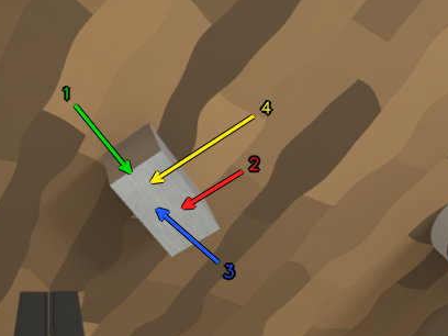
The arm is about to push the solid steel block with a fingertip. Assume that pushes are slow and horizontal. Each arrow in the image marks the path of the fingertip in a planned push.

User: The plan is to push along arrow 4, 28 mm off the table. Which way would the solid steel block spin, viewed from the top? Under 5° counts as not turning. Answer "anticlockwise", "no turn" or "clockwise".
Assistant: anticlockwise
